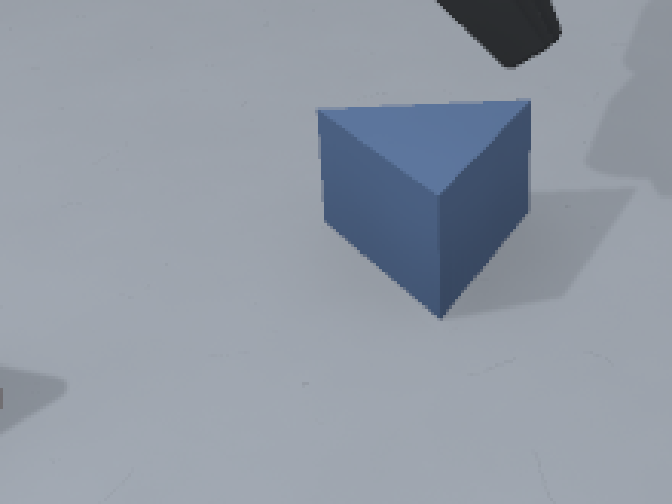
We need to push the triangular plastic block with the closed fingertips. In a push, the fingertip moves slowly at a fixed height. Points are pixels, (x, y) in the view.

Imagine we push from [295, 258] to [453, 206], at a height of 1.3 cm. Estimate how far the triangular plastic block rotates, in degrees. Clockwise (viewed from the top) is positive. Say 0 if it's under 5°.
0
